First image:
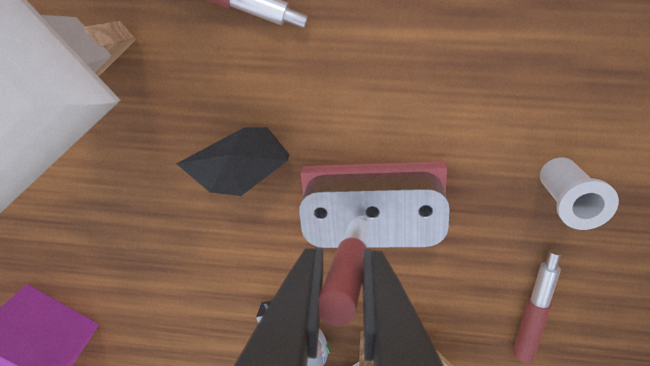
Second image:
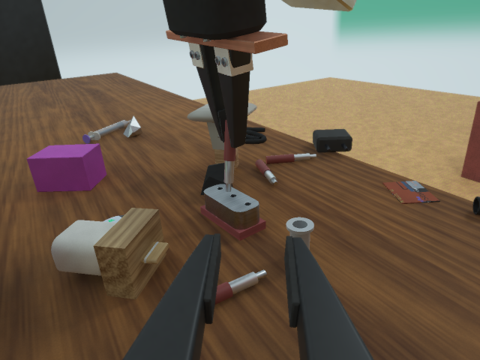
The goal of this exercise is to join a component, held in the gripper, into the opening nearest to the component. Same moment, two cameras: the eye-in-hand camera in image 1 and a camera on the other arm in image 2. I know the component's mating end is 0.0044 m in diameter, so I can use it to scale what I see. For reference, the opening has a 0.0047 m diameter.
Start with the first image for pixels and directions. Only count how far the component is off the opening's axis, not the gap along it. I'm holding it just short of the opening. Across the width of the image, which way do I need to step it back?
To the right.
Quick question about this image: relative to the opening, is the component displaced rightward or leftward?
It's displaced leftward.
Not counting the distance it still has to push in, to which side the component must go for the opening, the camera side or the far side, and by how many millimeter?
To the camera side, 2.1 mm.
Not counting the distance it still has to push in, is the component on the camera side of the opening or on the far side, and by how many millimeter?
On the far side, 2.1 mm.
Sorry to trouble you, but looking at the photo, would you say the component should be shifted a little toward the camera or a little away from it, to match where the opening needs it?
toward
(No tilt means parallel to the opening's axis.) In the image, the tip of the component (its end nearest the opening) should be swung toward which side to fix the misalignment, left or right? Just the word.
left
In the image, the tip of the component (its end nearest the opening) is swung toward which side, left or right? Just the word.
right
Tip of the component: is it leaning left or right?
Right.
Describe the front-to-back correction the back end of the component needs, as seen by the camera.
Leaning away from the camera
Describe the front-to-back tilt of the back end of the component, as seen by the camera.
Leaning toward the camera
